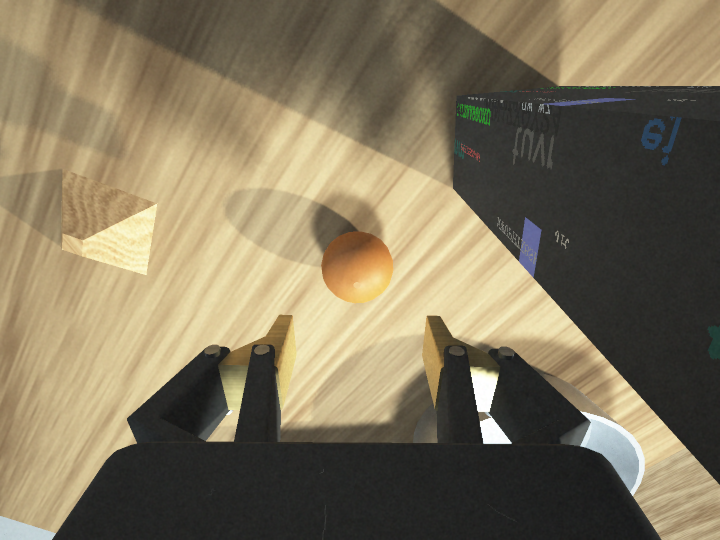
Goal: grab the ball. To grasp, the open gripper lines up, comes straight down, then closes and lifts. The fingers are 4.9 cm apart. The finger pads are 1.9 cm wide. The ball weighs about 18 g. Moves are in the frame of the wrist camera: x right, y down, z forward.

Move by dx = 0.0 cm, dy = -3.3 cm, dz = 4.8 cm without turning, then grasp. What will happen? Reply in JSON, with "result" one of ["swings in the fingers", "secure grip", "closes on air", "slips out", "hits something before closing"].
{"result": "secure grip"}

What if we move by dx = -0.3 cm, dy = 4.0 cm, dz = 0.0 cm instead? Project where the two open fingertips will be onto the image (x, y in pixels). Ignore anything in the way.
(286, 441) and (416, 442)

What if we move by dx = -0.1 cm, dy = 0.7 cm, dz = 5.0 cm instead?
(311, 331) and (405, 331)

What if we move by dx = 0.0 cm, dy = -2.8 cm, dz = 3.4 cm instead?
(308, 263) and (410, 264)

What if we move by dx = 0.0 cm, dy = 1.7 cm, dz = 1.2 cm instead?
(300, 370) and (418, 371)

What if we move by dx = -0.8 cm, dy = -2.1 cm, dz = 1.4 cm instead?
(281, 278) and (398, 279)

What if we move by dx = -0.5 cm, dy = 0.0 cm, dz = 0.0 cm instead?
(280, 335) and (409, 336)

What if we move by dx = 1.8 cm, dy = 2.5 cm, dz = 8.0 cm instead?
(348, 351) and (429, 352)

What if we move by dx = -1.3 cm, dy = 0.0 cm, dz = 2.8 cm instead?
(278, 324) and (385, 324)
